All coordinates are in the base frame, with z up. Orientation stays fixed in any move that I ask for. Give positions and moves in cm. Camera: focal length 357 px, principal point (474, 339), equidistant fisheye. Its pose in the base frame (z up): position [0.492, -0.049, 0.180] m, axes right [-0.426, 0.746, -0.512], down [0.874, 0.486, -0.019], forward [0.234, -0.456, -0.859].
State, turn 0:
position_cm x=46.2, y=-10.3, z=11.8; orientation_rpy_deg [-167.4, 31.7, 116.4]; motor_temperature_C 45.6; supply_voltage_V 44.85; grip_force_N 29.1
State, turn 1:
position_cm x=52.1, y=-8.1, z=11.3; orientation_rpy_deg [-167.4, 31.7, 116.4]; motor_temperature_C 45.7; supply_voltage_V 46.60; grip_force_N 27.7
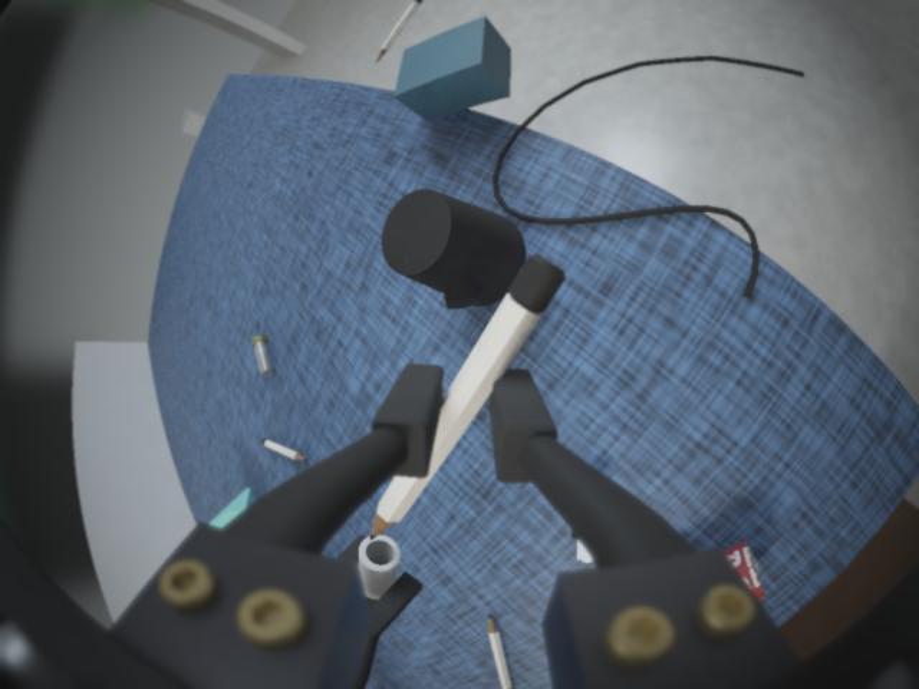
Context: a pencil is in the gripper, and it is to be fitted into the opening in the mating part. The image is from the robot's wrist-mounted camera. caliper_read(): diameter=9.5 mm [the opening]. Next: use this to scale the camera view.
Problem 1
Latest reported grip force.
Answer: 27.7 N

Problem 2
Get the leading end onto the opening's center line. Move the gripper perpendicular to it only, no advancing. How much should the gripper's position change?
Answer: x=-0.1, y=0.3, z=-0.2

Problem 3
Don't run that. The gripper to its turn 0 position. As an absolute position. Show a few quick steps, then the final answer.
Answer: Now at x=52.1, y=-8.1, z=11.3
Move by x=-5.9, y=-2.2, z=0.5
x: 52.1 - 5.9 = 46.2
y: -8.1 - 2.2 = -10.3
z: 11.3 + 0.5 = 11.8
Answer: x=46.2, y=-10.3, z=11.8
